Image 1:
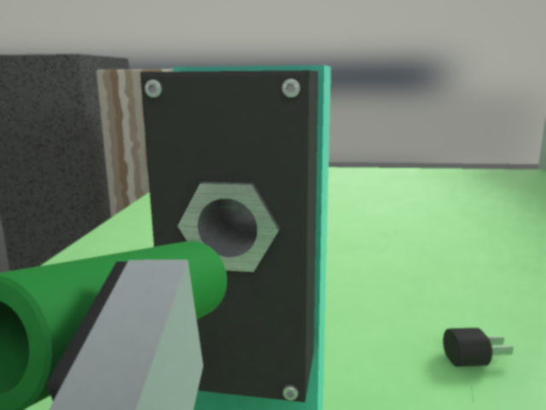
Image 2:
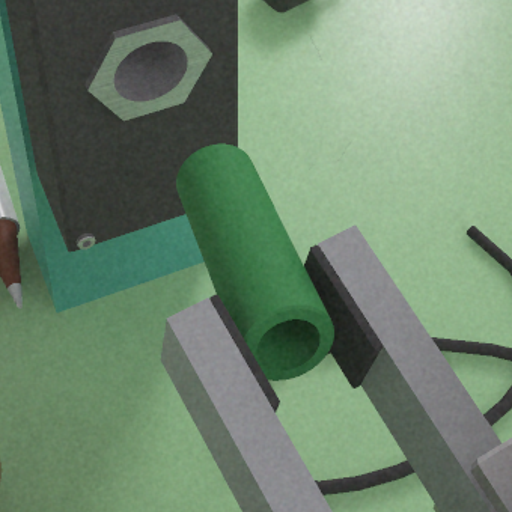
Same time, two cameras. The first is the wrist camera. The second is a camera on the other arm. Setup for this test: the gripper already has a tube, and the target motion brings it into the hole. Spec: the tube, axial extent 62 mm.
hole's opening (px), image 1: (227, 228)
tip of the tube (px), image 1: (192, 278)
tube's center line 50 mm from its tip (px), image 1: (52, 325)
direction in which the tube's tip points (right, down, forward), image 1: [0.30, -0.01, 0.95]
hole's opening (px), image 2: (151, 72)
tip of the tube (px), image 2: (215, 178)
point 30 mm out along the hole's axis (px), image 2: (191, 146)
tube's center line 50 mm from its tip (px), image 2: (272, 308)
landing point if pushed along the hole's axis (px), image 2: (157, 71)
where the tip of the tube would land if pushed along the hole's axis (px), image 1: (232, 230)
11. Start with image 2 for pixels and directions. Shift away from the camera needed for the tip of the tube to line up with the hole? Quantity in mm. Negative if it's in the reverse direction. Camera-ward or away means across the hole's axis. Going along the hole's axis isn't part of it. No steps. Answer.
-1
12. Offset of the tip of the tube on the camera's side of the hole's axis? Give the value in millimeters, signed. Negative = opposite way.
-1
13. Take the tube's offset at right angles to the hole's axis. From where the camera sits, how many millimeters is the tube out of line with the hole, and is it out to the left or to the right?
2 mm, to the right
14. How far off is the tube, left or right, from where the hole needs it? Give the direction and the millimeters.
2 mm right
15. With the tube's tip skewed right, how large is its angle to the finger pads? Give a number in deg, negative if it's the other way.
14
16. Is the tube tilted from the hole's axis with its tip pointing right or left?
right
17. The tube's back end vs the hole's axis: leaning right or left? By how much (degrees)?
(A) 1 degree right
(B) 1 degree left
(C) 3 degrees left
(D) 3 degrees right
C
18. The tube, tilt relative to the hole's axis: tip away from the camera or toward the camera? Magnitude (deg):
away, 16 degrees
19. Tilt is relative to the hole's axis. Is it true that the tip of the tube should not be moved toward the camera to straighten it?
No
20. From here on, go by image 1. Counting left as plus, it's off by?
-2 mm
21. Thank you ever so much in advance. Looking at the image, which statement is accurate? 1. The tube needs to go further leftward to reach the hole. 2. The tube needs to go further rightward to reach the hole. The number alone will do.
1
